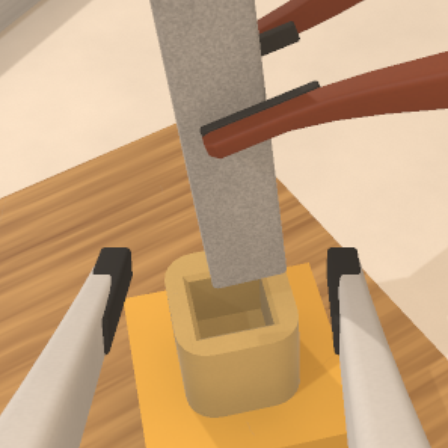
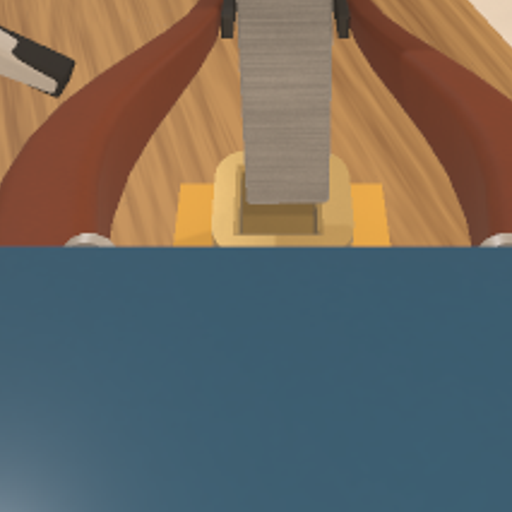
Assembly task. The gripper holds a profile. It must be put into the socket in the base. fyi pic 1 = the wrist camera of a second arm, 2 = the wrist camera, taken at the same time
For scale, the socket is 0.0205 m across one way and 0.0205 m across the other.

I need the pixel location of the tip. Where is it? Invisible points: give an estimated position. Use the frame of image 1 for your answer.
(243, 252)
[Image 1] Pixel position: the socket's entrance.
(230, 299)
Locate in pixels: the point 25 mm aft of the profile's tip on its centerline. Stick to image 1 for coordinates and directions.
(232, 189)
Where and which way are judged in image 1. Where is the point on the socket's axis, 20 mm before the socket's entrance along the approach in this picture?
(225, 252)
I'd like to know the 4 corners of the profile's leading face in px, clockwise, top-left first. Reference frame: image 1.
(200, 233), (271, 217), (287, 272), (213, 289)
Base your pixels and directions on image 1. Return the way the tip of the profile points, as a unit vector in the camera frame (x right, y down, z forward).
[0.08, 0.65, 0.75]
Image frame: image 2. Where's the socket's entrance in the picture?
(278, 198)
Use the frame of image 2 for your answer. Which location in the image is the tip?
(287, 172)
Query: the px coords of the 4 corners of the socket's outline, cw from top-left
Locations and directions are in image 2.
(241, 168), (314, 168), (318, 230), (238, 230)
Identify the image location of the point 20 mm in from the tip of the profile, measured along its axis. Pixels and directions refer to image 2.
(286, 112)
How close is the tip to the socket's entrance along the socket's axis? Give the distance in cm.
1.61 cm
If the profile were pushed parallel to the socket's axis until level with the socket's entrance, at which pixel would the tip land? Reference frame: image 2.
(286, 213)
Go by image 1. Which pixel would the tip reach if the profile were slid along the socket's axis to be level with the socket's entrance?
(246, 290)
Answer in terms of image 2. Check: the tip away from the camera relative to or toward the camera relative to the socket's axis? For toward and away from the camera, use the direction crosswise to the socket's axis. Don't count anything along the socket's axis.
toward
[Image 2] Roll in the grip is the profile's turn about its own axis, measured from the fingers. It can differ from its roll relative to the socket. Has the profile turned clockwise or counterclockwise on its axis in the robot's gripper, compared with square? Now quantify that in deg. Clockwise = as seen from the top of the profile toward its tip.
0°
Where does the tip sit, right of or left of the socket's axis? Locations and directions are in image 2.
right
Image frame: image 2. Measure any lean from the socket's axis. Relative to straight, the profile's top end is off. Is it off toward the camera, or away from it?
away
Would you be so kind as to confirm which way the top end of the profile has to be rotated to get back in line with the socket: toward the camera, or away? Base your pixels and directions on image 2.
Toward
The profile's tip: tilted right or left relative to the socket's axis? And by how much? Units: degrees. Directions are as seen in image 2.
right, 1°
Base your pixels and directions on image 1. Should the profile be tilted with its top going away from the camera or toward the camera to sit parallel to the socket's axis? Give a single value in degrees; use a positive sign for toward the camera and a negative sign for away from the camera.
-1
